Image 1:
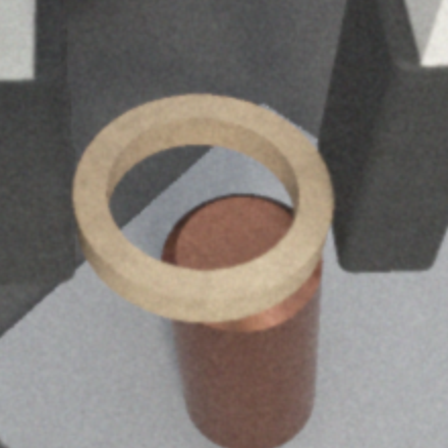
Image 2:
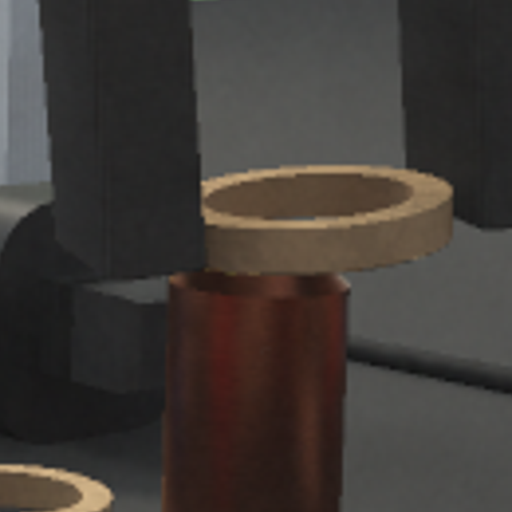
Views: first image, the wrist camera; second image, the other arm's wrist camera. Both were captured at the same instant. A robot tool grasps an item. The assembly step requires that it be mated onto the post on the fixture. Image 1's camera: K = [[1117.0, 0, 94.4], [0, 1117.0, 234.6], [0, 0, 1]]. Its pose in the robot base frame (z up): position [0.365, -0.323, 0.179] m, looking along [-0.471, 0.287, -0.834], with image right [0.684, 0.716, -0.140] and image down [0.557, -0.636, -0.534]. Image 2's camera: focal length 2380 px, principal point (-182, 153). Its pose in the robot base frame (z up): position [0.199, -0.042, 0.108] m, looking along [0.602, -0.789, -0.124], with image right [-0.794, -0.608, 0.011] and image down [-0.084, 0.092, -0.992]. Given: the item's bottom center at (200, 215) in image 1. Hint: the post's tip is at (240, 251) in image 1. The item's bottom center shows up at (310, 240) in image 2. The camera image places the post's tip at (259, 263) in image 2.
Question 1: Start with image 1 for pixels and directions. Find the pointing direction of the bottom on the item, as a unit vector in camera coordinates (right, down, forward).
[0.03, 0.58, 0.81]
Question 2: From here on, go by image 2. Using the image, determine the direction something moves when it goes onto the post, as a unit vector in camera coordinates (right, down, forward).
[-0.01, 0.99, 0.12]
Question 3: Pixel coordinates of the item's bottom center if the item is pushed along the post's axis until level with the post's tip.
(309, 268)
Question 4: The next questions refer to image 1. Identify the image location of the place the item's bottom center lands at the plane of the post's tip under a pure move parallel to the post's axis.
(201, 229)
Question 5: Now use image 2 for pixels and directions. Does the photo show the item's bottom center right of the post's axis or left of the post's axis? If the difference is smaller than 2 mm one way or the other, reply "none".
Right
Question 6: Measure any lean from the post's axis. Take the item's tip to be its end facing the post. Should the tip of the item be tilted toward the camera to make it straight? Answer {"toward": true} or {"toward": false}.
{"toward": true}
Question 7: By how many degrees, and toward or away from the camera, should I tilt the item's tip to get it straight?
5.0 degrees, toward the camera.
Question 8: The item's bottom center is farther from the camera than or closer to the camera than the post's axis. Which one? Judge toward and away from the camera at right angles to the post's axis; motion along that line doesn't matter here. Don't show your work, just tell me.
Closer
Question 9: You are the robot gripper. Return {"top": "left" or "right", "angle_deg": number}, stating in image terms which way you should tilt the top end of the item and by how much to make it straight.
{"top": "right", "angle_deg": 5.0}
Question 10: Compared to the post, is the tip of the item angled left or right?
Right.
